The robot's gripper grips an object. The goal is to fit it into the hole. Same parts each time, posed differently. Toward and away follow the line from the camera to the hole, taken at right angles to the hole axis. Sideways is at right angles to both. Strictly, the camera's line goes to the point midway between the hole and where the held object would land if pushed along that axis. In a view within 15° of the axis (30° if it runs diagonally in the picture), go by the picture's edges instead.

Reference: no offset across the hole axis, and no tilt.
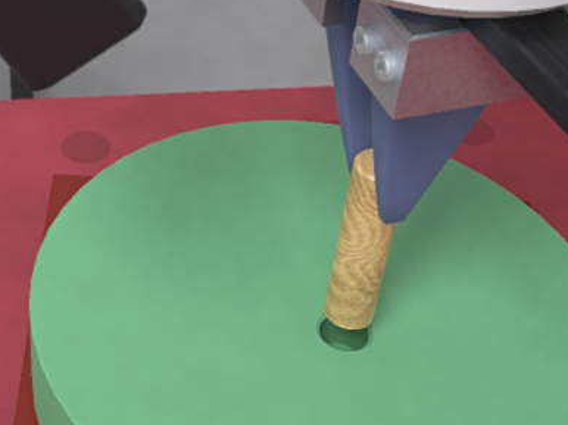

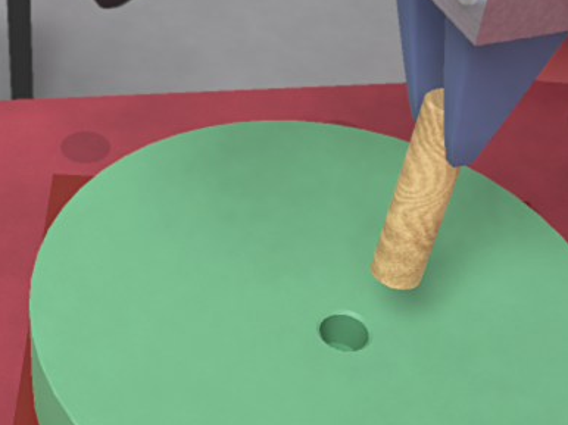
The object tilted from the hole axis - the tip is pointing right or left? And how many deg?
4 deg left

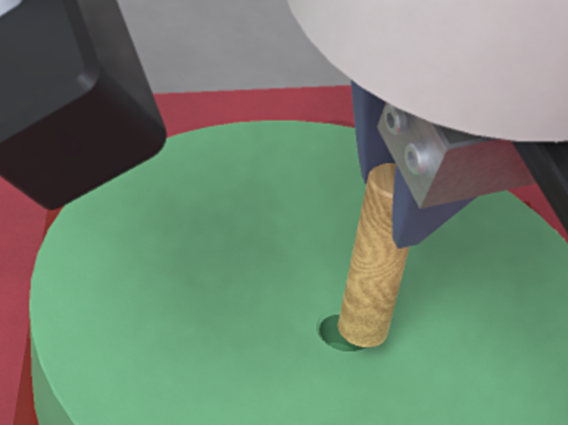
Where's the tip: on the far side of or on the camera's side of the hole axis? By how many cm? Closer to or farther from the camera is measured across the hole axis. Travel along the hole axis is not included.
0.53 cm to the camera's side
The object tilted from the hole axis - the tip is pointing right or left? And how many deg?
0 deg

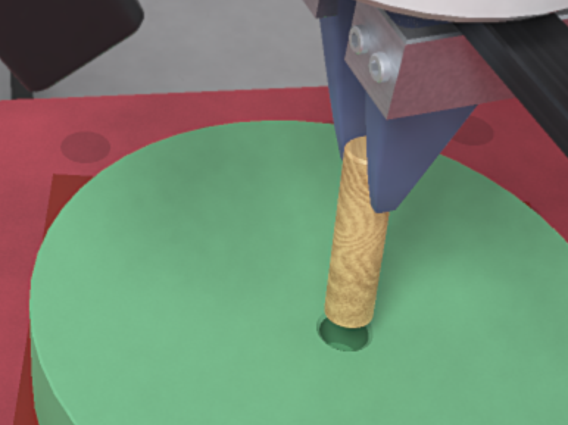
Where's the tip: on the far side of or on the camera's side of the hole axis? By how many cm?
0.01 cm to the far side
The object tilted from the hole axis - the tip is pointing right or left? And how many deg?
3 deg right
